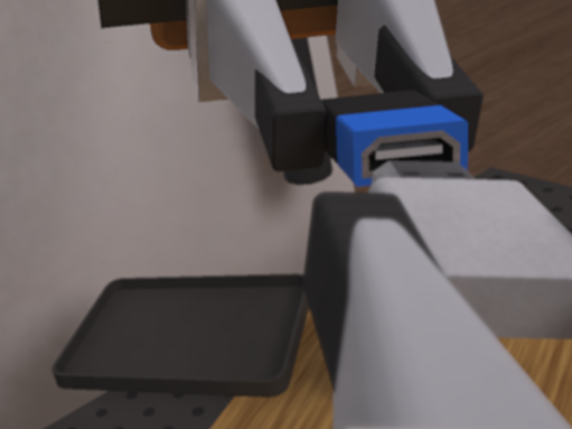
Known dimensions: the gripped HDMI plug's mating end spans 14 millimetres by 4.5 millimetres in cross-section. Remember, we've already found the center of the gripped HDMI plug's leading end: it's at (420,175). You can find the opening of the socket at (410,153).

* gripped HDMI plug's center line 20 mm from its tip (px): (475,248)
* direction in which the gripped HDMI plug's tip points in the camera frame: [0.01, -0.36, 0.93]
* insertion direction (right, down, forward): [-0.04, -0.25, 0.97]
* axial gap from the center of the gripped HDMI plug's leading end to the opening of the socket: 17 mm
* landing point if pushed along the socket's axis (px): (380,140)
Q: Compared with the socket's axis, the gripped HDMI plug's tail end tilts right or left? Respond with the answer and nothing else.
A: left
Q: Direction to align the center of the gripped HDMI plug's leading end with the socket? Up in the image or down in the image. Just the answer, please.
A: down
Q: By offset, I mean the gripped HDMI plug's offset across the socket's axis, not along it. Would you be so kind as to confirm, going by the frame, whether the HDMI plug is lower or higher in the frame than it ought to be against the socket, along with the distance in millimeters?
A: Higher, 2 mm
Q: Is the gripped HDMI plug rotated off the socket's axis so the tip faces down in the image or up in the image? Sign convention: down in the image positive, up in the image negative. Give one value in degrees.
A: -6.6
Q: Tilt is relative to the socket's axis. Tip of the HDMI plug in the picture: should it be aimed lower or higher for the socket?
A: lower
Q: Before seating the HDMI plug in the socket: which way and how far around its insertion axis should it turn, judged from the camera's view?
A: counterclockwise 6.5°
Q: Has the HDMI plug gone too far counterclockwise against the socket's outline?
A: No
